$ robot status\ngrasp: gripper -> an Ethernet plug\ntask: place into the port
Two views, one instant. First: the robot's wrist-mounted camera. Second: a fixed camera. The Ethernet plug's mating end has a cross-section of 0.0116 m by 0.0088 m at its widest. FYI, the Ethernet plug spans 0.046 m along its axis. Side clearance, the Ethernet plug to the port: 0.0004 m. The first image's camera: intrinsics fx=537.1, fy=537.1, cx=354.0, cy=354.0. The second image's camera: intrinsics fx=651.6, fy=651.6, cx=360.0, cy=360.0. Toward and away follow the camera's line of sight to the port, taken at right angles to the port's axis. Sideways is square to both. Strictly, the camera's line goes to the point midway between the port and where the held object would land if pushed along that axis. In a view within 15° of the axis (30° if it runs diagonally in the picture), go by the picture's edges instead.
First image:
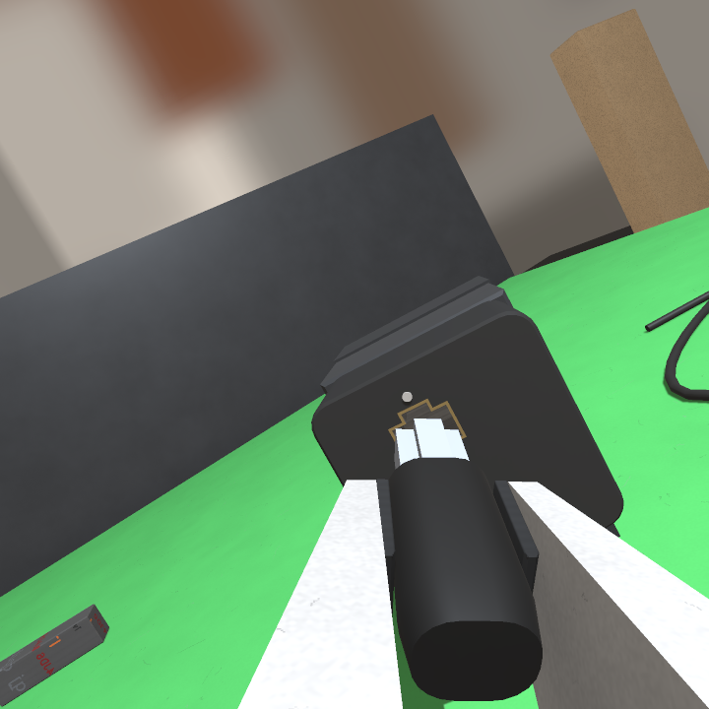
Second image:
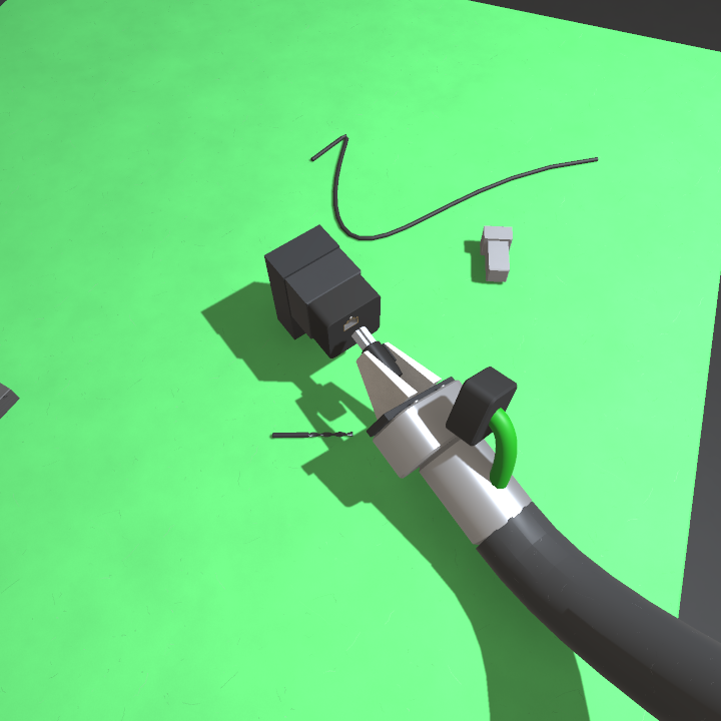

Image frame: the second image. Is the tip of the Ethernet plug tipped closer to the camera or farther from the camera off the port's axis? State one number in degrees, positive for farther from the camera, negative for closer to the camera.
-11
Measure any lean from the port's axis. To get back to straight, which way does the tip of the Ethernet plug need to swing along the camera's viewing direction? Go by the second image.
Away from the camera
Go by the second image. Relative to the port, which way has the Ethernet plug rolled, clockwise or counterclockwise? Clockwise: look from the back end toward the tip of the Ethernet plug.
clockwise
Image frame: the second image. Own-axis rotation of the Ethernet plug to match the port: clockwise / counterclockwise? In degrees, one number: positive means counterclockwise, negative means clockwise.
30
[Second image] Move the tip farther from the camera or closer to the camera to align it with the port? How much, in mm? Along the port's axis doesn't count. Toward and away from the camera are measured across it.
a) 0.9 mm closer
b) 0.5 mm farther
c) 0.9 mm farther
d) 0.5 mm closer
c
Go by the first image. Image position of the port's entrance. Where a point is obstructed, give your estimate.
(427, 433)
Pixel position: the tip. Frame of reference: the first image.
(425, 444)
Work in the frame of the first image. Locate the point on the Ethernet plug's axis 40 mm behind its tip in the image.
(465, 616)
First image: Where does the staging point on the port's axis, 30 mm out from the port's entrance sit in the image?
(430, 497)
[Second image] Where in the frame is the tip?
(358, 331)
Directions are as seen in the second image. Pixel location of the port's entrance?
(351, 323)
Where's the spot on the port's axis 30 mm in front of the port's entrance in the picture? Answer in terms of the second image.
(374, 350)
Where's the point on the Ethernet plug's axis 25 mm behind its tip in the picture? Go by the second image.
(377, 357)
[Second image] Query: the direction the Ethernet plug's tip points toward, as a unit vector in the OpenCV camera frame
[-0.59, -0.78, 0.22]
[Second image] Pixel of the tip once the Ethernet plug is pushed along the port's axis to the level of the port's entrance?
(351, 323)
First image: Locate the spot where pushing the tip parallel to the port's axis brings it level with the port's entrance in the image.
(424, 428)
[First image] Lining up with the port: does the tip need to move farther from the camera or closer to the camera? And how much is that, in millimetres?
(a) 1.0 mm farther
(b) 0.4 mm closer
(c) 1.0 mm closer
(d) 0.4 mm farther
a
